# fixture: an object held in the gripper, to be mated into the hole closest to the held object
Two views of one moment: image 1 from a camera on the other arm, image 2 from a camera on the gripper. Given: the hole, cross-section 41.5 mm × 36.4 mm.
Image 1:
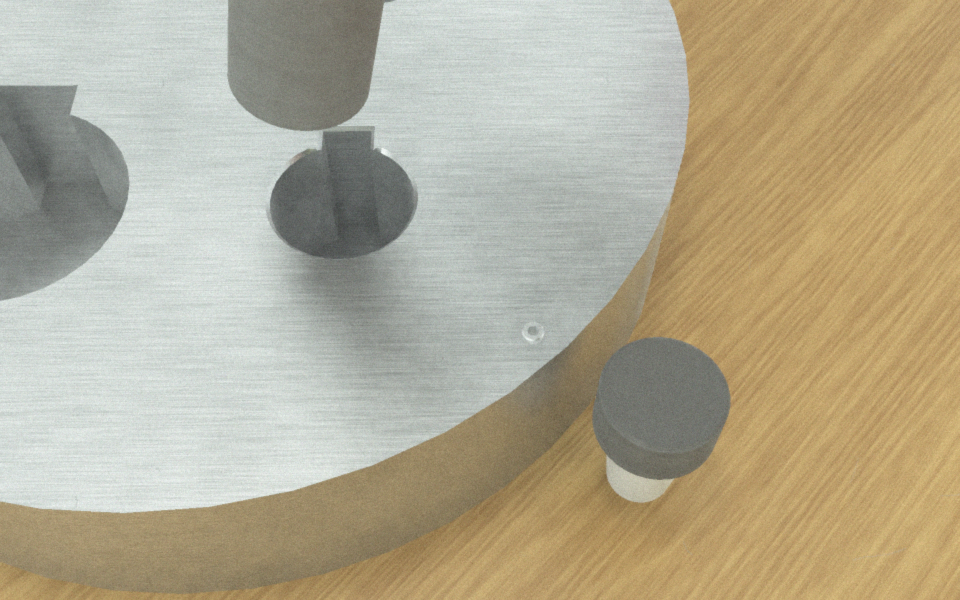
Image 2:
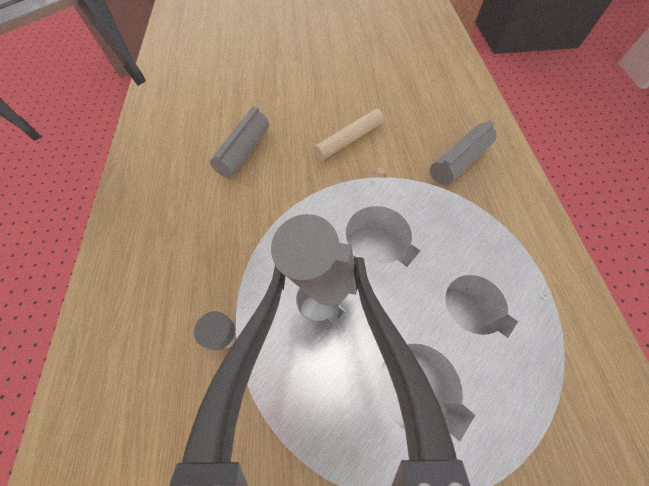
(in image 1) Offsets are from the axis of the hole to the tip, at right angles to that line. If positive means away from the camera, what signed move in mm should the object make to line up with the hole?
-7.5 mm

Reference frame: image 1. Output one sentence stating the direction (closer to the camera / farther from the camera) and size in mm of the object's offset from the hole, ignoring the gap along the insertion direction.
The object is 7.5 mm farther from the camera.

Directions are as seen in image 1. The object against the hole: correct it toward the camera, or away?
toward the camera

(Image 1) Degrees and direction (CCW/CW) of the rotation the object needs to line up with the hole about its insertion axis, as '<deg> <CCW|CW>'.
29 CW

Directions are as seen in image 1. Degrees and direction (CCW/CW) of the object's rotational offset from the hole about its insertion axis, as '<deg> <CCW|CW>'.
29 CCW

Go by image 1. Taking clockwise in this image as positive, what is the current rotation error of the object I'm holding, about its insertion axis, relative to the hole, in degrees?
-29°

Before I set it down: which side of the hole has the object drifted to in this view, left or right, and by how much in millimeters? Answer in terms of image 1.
Left, 5.0 millimeters

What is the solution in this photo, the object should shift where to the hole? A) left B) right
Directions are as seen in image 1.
B

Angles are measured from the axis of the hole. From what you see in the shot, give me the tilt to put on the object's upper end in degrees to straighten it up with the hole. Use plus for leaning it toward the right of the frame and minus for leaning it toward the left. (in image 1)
-11°

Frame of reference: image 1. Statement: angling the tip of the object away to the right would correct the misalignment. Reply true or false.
true
